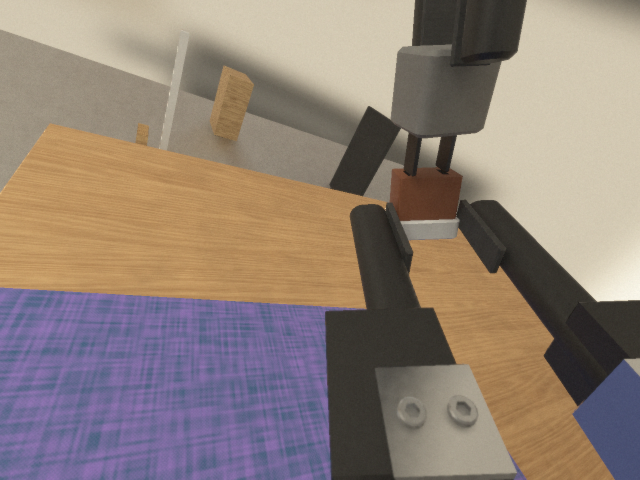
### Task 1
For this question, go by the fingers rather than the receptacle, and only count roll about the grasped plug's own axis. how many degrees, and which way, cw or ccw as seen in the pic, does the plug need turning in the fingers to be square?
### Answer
13° cw

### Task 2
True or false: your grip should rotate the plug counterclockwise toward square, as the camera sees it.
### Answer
False

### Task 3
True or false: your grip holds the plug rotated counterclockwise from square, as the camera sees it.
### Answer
True

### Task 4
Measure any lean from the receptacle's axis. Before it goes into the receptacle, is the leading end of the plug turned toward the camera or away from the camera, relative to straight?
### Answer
away

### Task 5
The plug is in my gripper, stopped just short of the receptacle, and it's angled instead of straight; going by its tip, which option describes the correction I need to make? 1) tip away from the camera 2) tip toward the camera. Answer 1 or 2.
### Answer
2

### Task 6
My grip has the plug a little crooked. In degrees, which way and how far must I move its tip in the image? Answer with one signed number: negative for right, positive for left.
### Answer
-3°

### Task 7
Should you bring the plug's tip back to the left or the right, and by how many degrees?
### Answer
The right, 3°

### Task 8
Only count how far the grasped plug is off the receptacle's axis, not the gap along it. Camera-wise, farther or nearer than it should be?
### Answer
Nearer

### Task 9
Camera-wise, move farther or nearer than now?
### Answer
Farther

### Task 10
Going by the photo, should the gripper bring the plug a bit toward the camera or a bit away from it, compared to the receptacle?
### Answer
A bit away from the camera, 5.3 mm.

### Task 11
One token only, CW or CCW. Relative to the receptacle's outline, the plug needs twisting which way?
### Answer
CW

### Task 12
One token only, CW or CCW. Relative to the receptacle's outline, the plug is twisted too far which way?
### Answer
CCW

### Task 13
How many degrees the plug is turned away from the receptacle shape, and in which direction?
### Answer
13° counterclockwise
